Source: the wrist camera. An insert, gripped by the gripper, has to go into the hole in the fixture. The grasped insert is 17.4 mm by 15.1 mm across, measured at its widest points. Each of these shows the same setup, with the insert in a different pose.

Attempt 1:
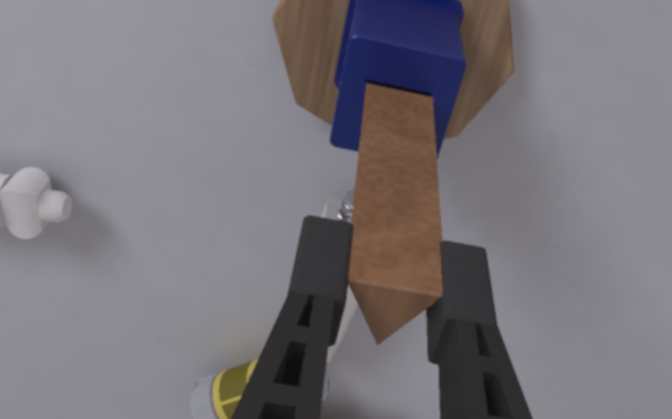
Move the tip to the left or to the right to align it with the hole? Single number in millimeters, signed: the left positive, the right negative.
0.0

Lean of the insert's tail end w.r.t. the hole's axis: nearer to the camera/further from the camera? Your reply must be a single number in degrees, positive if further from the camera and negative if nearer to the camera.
0

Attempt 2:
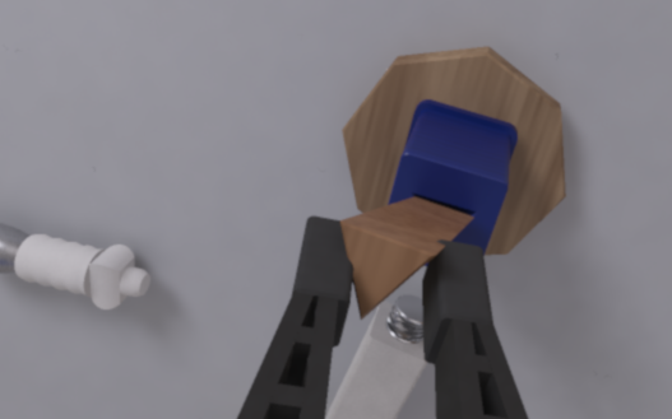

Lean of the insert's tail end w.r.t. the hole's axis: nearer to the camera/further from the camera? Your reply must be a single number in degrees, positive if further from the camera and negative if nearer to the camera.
-22

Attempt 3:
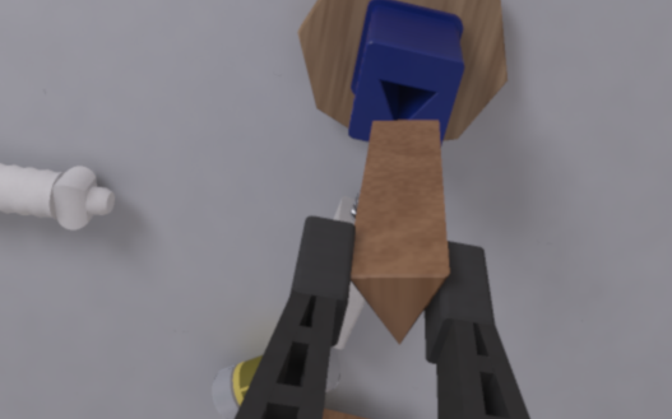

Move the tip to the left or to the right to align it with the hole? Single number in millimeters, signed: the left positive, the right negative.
0.7

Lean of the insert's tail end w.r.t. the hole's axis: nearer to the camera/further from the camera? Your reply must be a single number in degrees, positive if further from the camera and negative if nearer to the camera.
-5

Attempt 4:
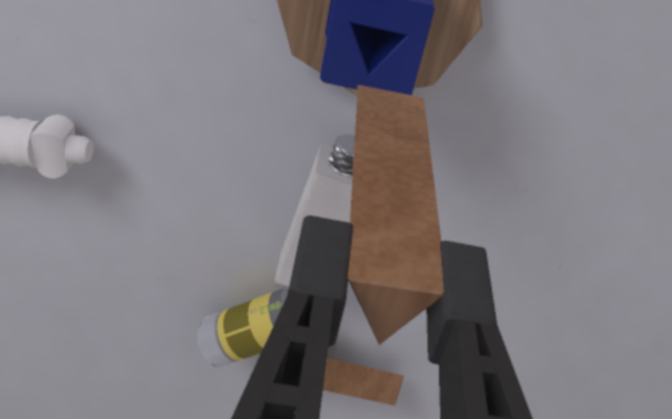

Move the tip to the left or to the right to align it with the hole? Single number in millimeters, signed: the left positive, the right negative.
4.6

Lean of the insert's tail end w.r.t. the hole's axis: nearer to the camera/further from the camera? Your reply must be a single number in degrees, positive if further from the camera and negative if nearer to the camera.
-1

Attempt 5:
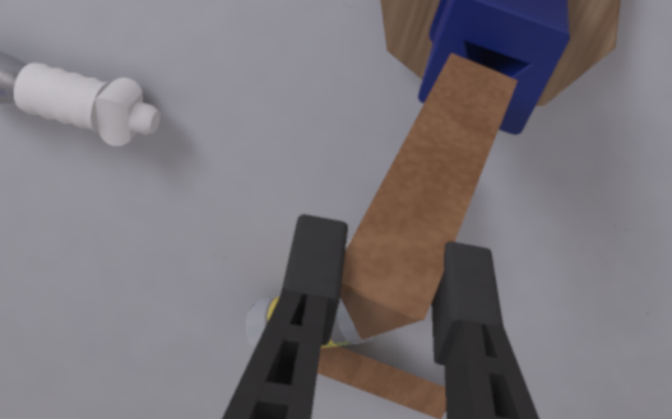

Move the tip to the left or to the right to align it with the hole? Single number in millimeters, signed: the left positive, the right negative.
-2.4

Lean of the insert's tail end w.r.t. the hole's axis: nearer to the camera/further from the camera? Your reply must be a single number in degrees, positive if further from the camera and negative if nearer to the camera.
6

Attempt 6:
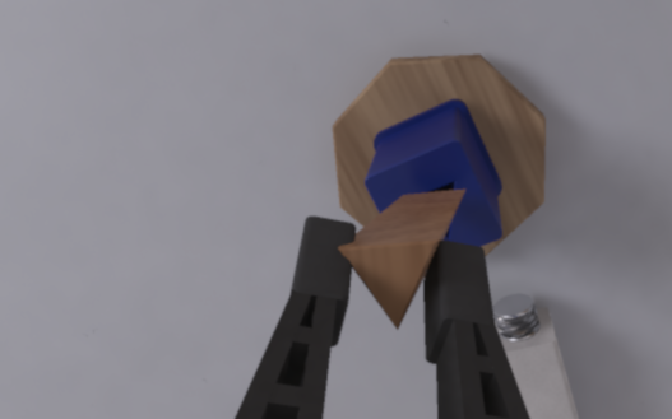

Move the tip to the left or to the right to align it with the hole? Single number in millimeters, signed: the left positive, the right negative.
0.8

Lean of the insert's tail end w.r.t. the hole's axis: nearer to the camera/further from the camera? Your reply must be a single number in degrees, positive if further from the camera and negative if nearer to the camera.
-14

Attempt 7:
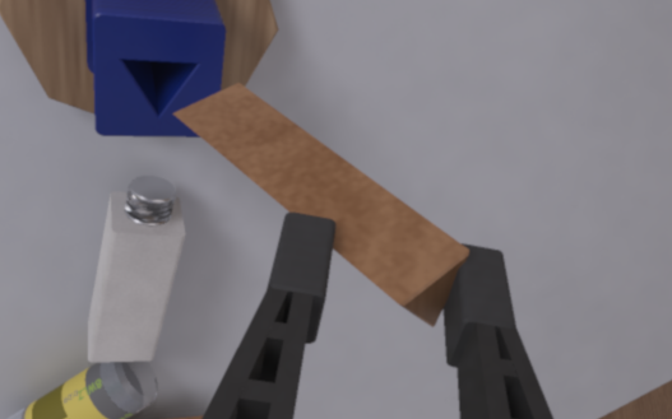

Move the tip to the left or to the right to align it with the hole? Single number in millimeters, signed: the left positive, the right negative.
9.7

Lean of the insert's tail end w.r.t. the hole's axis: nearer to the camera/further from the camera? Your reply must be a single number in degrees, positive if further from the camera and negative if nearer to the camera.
4

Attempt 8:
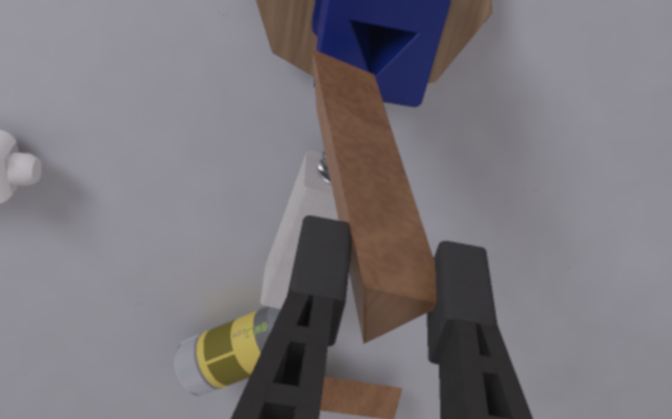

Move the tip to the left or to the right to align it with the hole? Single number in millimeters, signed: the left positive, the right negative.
-11.9

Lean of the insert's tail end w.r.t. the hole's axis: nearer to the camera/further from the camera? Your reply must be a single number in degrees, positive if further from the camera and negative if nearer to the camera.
6
